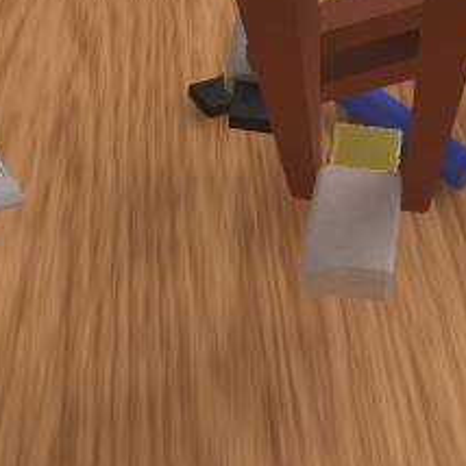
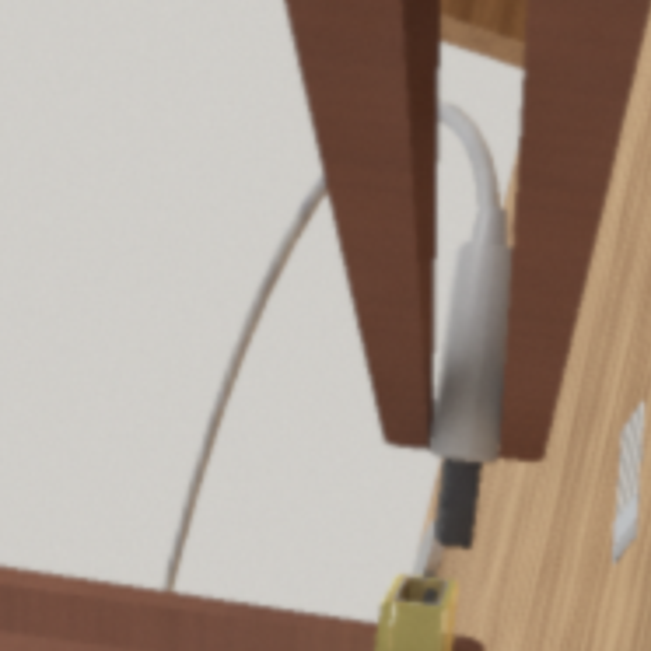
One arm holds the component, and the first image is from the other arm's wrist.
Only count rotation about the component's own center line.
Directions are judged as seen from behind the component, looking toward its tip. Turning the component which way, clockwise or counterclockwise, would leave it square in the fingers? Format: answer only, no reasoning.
clockwise

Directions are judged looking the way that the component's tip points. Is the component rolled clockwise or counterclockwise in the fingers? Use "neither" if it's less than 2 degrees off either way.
counterclockwise

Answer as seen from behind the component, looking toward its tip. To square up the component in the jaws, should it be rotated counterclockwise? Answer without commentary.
no

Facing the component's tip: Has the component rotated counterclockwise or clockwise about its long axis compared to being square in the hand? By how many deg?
clockwise, 9 degrees
